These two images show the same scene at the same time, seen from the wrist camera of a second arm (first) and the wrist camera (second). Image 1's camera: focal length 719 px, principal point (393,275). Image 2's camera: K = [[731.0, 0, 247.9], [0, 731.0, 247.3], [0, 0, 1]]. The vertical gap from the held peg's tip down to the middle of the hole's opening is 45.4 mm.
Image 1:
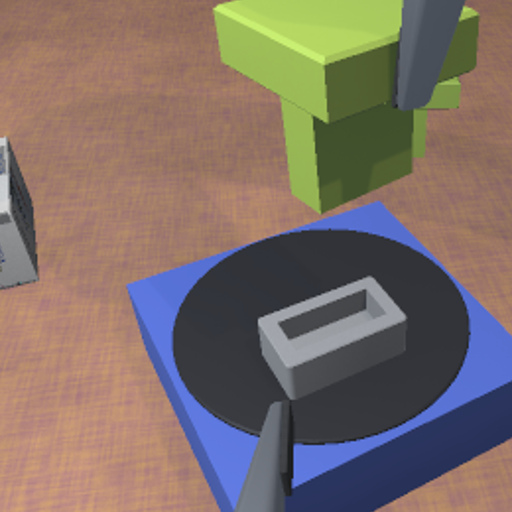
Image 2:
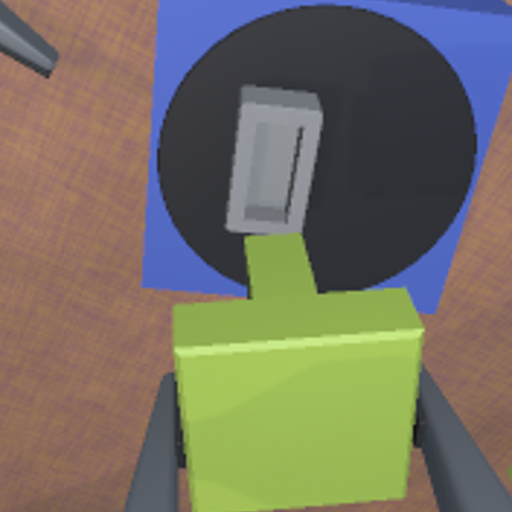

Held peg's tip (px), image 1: (353,182)
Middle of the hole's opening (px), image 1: (332,318)
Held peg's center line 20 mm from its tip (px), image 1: (349,109)
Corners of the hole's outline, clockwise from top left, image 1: (277,322), (365,288), (386,313), (295,350)
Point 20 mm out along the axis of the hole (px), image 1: (330,266)
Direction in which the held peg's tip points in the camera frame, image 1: [0.01, 0.78, 0.63]
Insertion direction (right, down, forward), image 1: [-0.02, 0.75, 0.66]
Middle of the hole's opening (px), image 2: (272,174)
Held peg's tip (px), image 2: (274,290)
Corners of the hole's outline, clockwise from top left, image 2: (256,121), (304,127), (287,223), (243,219)
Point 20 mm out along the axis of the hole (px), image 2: (276,209)
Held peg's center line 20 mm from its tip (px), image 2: (284,346)
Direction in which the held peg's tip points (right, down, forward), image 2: [-0.08, -0.52, 0.85]
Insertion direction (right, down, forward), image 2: [-0.02, -0.52, 0.86]
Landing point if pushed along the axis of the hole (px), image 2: (265,197)
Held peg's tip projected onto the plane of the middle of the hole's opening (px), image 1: (355,311)
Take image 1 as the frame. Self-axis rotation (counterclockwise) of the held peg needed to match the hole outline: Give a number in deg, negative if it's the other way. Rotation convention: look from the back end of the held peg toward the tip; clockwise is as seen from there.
-9
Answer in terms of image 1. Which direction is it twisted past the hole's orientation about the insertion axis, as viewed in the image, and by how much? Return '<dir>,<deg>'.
counterclockwise,9
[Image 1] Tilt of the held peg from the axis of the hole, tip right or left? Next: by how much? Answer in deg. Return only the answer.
Right, 1 degree
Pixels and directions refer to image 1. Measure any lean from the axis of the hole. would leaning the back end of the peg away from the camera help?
no
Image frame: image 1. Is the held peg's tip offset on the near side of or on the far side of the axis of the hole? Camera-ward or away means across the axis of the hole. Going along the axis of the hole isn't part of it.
Far side
